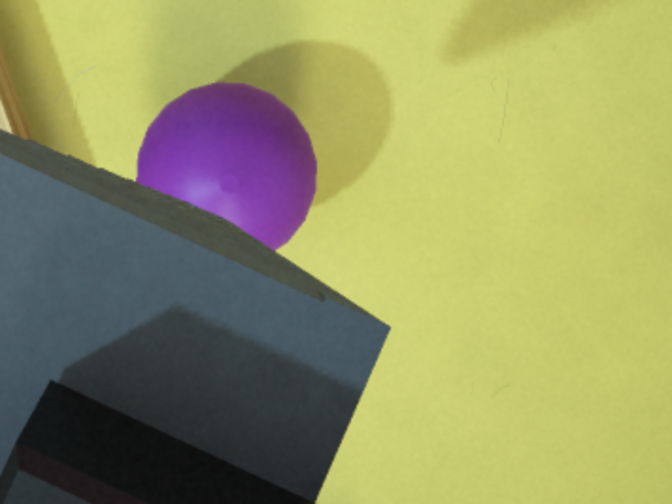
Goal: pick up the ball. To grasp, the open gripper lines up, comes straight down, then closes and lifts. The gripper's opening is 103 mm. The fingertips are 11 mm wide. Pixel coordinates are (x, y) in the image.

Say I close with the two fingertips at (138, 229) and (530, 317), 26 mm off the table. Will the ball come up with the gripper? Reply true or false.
false
